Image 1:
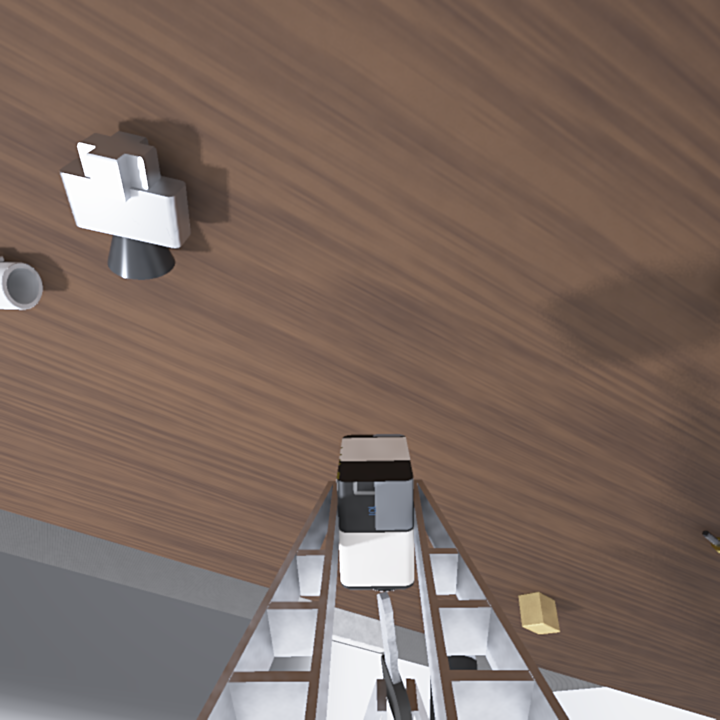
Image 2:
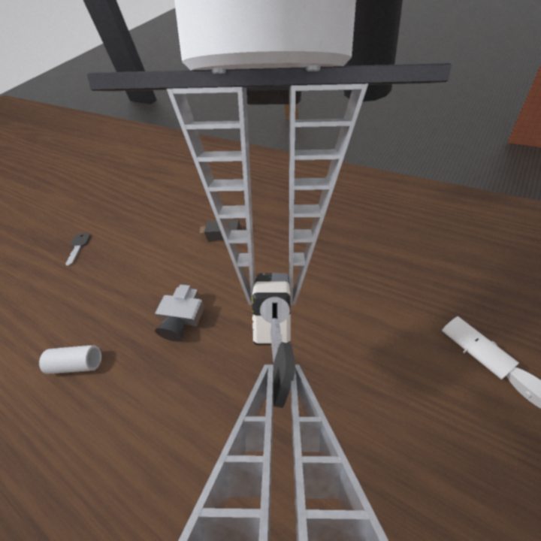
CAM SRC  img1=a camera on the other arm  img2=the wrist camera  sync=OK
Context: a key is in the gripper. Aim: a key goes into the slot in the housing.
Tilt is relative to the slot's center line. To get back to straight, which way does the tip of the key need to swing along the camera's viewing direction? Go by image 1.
Away from the camera
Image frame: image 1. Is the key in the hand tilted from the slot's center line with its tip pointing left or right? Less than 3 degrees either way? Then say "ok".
left
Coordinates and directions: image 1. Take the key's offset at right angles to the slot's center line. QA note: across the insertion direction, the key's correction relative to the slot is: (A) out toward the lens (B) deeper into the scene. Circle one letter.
A
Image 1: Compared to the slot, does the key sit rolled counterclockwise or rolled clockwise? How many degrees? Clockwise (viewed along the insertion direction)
16 degrees clockwise
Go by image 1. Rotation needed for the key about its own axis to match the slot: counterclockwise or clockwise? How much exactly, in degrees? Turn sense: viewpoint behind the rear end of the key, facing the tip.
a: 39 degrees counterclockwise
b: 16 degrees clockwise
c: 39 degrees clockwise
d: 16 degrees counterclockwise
d
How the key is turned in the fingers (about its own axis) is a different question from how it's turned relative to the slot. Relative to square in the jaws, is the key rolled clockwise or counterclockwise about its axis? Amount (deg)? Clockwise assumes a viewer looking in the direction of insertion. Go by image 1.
16 degrees clockwise
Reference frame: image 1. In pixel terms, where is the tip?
(384, 595)
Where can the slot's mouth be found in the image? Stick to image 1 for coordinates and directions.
(383, 571)
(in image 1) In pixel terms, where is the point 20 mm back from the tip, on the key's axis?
(391, 652)
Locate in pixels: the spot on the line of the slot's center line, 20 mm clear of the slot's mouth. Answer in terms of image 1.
(385, 634)
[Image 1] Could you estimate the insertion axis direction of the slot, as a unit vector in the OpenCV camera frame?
[-0.03, -0.98, -0.21]
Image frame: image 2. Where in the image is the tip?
(274, 321)
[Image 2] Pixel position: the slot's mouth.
(274, 310)
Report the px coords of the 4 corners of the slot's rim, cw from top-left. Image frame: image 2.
(271, 302), (277, 302), (277, 318), (272, 318)
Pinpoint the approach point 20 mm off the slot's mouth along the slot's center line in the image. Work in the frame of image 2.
(274, 331)
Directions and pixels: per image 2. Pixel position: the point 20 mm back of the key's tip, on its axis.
(277, 346)
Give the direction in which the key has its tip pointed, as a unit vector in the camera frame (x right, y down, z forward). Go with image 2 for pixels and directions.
[-0.06, -0.35, 0.94]
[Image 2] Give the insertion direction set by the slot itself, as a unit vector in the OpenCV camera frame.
[0.03, -0.31, 0.95]
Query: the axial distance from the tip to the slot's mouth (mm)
8.6
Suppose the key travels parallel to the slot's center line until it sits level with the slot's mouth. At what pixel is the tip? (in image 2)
(274, 313)
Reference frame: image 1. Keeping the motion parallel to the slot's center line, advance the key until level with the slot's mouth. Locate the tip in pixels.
(383, 568)
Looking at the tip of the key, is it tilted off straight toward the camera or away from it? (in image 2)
Toward
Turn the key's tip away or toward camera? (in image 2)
away
